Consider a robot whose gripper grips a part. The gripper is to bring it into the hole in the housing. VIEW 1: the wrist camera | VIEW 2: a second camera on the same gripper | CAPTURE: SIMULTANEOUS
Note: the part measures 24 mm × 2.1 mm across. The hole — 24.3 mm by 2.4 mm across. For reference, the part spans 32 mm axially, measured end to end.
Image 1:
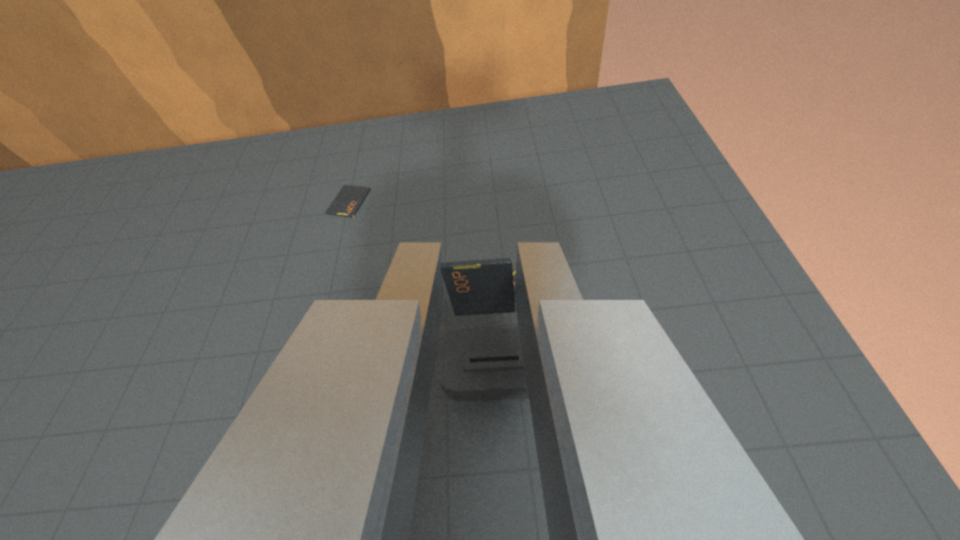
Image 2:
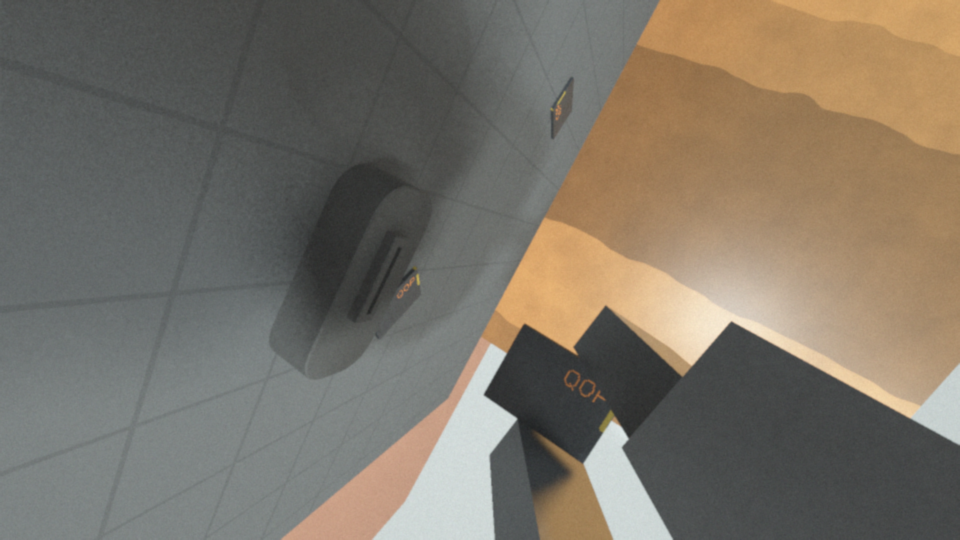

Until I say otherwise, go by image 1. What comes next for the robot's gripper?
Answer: It's lined up and straight, so push it straight in.
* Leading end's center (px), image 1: (485, 312)
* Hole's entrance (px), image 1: (494, 359)
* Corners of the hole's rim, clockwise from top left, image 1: (469, 358), (518, 355), (519, 360), (469, 362)
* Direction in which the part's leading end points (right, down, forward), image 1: [0.11, 0.58, 0.81]
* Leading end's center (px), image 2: (503, 359)
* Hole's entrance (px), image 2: (383, 281)
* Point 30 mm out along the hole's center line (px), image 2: (461, 331)
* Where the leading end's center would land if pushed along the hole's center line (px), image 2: (383, 281)
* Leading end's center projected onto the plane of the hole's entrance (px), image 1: (494, 359)

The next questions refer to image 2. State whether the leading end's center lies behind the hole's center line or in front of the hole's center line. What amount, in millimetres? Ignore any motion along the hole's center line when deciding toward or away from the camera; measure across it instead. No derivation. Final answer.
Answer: 0.1 mm in front
